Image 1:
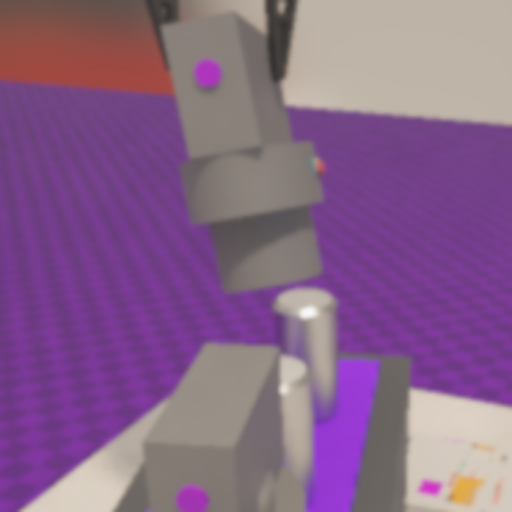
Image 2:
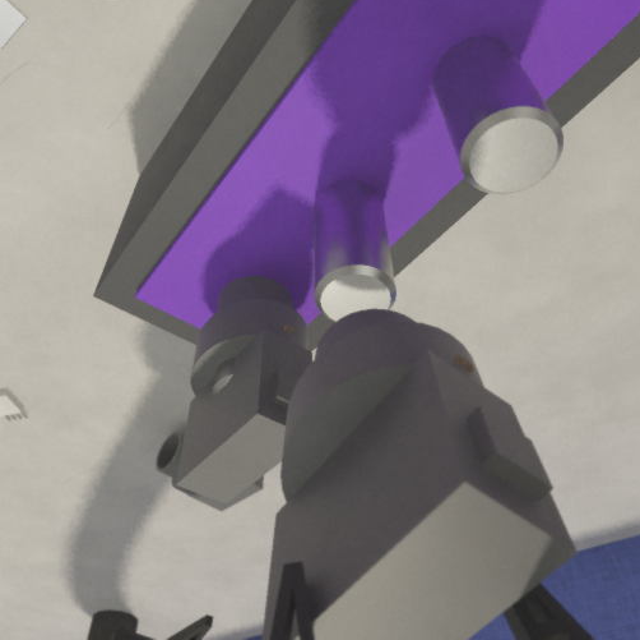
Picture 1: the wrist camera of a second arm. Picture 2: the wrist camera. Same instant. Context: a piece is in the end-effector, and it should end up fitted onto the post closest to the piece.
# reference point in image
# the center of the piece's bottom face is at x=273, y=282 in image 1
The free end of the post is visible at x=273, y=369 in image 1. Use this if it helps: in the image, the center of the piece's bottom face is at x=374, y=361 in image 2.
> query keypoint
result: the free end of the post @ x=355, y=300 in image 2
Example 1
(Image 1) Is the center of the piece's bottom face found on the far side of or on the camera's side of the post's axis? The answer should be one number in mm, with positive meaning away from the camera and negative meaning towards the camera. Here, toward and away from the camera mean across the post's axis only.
5.4
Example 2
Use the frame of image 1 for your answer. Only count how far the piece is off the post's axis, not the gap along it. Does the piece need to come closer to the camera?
Yes.
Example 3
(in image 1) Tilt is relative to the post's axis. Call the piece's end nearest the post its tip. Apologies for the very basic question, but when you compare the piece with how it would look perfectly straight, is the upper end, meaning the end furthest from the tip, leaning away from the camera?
Yes
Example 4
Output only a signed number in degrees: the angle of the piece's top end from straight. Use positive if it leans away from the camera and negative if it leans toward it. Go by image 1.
16
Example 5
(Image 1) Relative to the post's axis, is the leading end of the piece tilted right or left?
right
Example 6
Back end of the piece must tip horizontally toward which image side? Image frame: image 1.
Right
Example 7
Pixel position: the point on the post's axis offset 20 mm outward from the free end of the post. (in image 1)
x=270, y=313
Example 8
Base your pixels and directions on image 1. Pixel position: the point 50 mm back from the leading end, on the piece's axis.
x=240, y=123
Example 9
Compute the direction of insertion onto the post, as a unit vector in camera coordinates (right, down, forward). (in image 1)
[-0.02, 0.90, 0.43]
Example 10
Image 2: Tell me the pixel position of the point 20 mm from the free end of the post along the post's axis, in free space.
x=359, y=348
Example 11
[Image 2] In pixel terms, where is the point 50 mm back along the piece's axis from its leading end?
x=390, y=495
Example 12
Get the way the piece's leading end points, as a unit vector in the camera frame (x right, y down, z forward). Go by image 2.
[0.08, -0.39, 0.92]
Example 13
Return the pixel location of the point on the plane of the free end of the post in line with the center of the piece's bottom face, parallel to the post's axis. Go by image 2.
x=367, y=289
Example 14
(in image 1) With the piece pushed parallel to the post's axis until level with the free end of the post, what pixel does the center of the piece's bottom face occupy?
x=276, y=362
